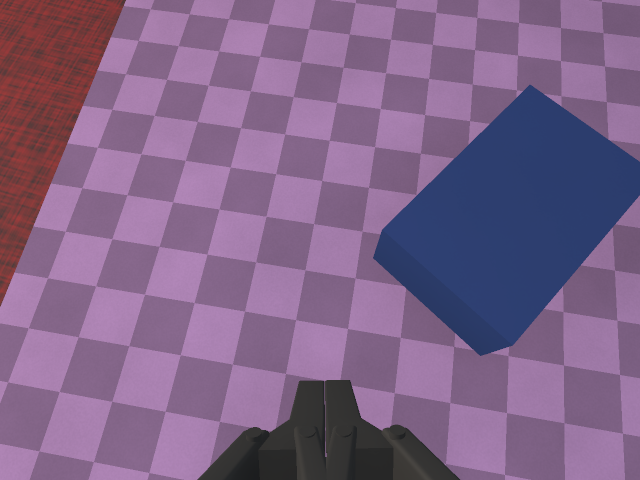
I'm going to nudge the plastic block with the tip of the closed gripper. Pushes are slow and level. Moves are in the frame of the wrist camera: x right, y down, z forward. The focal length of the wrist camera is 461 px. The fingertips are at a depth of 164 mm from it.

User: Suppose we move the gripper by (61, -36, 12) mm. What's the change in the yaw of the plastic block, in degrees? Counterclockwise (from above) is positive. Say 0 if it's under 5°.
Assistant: 13

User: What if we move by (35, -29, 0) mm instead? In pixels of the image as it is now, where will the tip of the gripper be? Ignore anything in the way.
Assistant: (422, 327)

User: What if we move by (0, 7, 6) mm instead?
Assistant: (324, 420)
